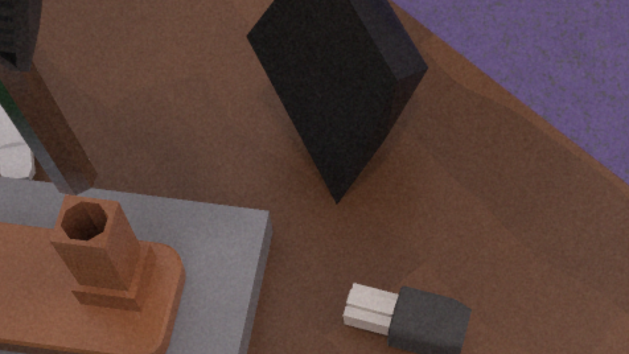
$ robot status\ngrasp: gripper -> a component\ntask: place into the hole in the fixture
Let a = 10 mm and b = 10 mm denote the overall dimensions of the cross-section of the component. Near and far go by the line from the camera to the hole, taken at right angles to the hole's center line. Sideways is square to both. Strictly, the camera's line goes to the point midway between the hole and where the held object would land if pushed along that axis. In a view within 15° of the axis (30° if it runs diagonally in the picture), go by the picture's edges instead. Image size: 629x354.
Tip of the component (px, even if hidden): (75, 178)
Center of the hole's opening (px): (84, 220)
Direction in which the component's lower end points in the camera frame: [0.02, 0.40, 0.92]
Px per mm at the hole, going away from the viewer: 3.3
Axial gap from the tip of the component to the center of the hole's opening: 15.1 mm
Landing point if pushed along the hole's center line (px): (94, 211)
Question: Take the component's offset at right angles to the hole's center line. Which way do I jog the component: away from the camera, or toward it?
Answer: toward
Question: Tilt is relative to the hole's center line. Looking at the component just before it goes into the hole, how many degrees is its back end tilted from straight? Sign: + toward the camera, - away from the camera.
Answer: -2°
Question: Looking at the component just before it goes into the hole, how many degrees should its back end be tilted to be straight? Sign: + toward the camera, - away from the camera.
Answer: +2°
